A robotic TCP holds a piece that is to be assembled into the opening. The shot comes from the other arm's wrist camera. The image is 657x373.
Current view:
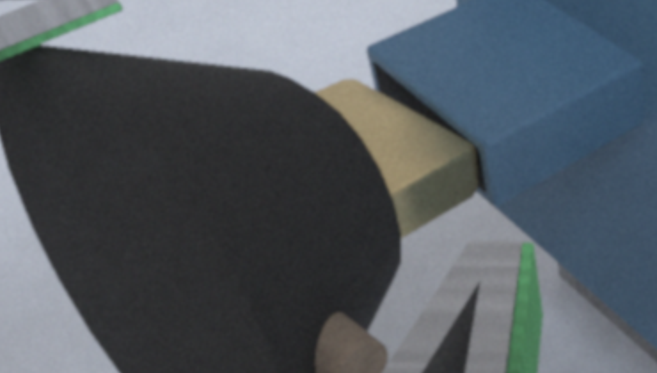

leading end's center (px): (412, 132)
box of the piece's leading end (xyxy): [352, 77, 477, 191]
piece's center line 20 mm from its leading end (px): (277, 201)
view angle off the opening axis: 70°
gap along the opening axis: 2 mm
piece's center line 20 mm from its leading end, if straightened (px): (268, 204)
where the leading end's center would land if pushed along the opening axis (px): (427, 124)

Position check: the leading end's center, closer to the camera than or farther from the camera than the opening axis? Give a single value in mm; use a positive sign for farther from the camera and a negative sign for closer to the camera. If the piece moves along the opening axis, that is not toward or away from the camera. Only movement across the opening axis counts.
0

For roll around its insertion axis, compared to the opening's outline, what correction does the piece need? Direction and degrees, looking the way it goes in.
Clockwise 2°

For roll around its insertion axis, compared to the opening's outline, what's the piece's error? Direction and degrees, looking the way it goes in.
Counterclockwise 2°

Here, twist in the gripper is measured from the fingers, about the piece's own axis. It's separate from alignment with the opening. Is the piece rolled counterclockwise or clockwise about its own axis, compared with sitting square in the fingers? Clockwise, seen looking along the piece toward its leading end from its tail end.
clockwise

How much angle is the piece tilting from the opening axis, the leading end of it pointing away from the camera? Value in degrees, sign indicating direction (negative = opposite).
11

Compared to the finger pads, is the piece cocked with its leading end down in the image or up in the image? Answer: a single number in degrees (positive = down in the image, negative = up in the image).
4
